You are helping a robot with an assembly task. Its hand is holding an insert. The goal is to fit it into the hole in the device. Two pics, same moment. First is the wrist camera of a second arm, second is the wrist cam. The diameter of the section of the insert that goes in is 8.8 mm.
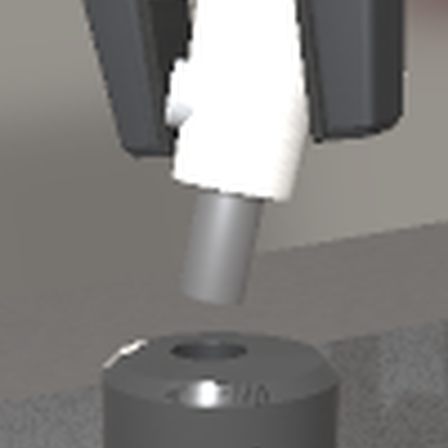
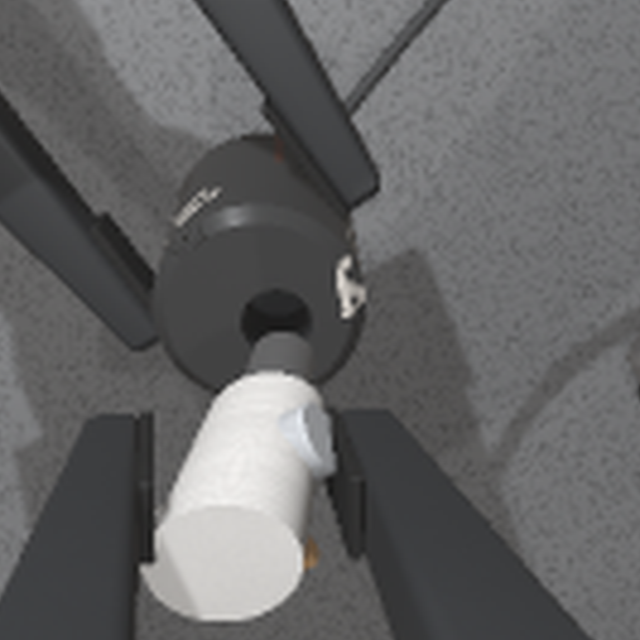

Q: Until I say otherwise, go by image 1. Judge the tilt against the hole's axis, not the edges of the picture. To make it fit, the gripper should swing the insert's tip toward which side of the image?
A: Right

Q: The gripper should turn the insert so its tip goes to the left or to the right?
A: So the tip goes to the right.

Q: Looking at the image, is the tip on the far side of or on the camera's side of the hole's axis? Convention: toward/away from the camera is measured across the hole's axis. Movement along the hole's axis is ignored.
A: Far side

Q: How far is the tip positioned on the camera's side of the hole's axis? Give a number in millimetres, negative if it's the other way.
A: -2.6

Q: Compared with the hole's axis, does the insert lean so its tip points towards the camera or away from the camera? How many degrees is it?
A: Towards, 1 deg

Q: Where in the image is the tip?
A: (211, 297)

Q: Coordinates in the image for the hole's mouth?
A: (209, 350)

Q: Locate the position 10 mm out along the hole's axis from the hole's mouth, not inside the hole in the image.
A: (208, 277)

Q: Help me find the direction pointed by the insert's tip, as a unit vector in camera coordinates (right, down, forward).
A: [-0.18, 0.97, 0.17]

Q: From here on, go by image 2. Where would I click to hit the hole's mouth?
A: (276, 323)

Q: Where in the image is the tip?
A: (284, 358)

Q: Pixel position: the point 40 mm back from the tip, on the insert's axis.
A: (227, 543)

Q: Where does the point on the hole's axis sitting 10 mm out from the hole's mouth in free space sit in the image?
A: (275, 351)

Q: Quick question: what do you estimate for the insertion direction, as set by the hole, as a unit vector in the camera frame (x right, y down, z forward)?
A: [0.07, -0.29, 0.96]

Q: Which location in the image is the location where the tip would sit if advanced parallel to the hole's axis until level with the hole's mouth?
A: (284, 338)

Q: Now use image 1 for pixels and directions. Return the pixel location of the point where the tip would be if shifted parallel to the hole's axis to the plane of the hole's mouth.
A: (211, 345)
